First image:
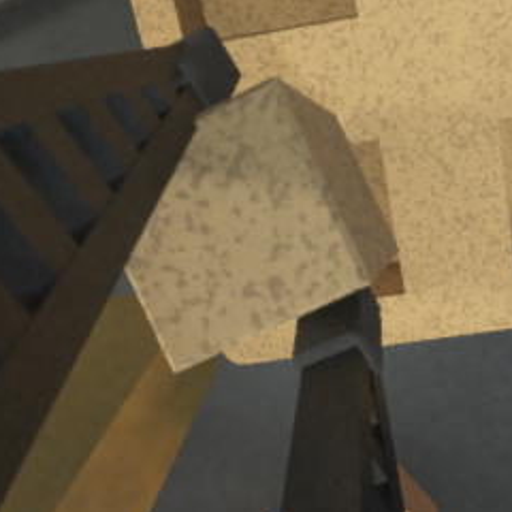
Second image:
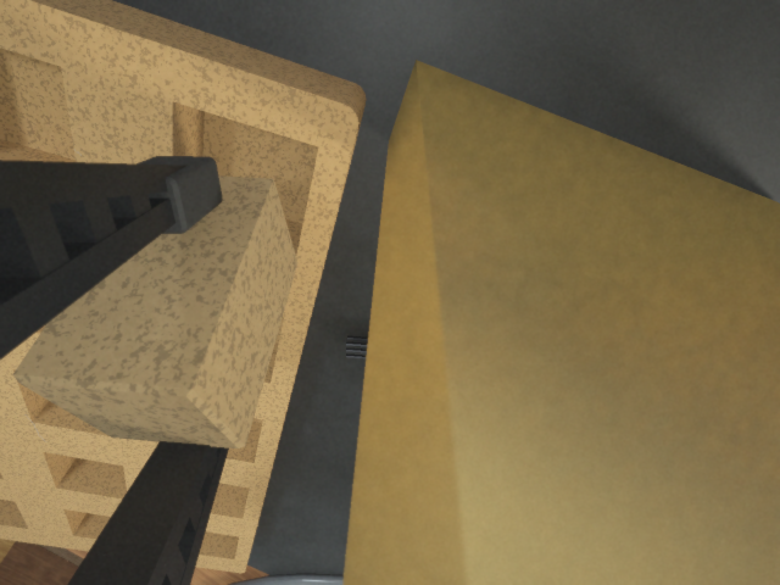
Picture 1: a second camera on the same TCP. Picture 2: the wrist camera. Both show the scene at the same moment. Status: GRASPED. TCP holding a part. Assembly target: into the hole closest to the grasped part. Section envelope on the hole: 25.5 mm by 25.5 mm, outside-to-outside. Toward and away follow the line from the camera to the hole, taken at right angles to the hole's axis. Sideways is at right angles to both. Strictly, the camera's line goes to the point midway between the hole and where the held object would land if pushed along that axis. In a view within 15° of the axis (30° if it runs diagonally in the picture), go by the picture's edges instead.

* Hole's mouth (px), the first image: [312, 231]
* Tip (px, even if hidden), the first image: [302, 214]
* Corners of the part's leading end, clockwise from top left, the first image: [213, 182], [334, 122], [393, 247], [271, 304]
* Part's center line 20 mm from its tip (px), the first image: [269, 219]
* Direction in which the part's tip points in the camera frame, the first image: [0.12, -0.06, 0.99]
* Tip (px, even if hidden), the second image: [232, 219]
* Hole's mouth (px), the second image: [241, 189]
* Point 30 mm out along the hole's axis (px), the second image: [173, 281]
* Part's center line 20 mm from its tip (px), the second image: [194, 305]
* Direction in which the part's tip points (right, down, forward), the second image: [0.09, -0.80, 0.59]
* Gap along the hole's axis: 4.6 mm
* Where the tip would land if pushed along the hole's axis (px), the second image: [239, 208]
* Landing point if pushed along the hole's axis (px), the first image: [306, 205]

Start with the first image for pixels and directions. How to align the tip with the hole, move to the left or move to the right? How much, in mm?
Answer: 2.3 mm right

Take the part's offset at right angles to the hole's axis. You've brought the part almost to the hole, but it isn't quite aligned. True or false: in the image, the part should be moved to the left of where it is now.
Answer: False

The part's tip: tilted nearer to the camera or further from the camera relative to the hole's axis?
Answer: Further

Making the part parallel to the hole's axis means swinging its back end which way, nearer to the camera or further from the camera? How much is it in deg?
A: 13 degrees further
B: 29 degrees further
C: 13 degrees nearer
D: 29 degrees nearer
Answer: A

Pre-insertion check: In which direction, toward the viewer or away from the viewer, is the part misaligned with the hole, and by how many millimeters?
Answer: Toward the viewer, 3.6 mm

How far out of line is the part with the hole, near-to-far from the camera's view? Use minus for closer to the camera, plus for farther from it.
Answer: -3.6 mm

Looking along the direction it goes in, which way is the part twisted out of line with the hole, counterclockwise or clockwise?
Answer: It's twisted 17° counterclockwise out of line.

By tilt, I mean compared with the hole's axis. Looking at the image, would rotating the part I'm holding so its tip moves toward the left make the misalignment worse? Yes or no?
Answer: No

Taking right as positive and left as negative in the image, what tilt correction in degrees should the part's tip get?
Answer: -9°

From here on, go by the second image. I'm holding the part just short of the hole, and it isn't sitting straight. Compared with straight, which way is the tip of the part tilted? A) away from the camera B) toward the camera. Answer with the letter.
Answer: B
